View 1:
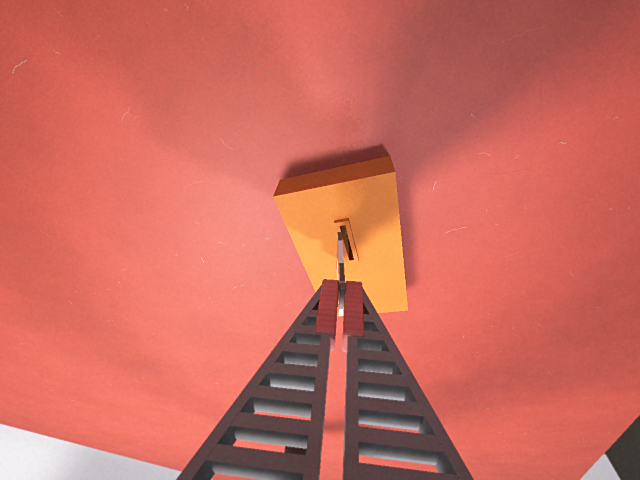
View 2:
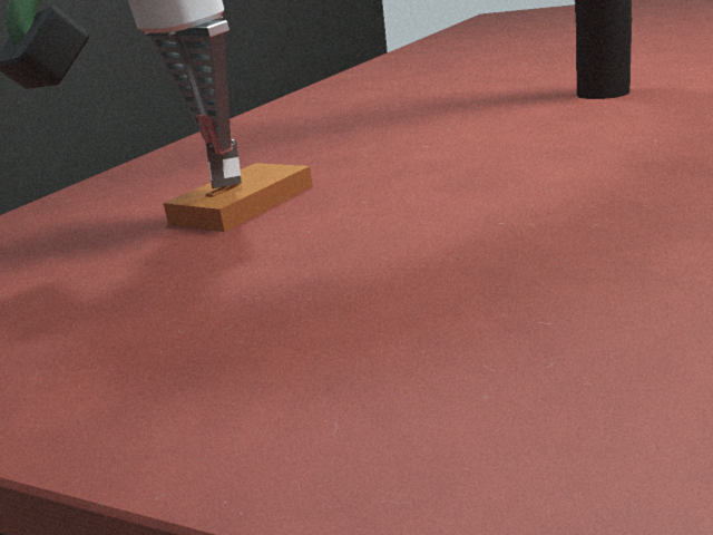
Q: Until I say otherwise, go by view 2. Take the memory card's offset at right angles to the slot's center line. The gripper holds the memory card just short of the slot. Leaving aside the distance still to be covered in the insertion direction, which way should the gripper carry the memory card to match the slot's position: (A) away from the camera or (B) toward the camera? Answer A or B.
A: A
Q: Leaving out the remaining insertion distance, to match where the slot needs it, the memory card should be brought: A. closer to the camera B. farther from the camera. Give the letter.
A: B
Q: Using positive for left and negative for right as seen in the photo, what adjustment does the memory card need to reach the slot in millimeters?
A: +3.3 mm
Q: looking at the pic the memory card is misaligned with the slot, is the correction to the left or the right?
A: to the left
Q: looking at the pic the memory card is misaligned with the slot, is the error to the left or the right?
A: to the right
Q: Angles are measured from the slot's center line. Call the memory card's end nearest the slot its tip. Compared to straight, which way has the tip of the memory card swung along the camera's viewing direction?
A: Toward the camera
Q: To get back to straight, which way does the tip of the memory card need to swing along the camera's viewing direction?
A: Away from the camera
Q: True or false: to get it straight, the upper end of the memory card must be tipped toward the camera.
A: True
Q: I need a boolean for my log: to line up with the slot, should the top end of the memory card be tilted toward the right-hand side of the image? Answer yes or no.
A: no
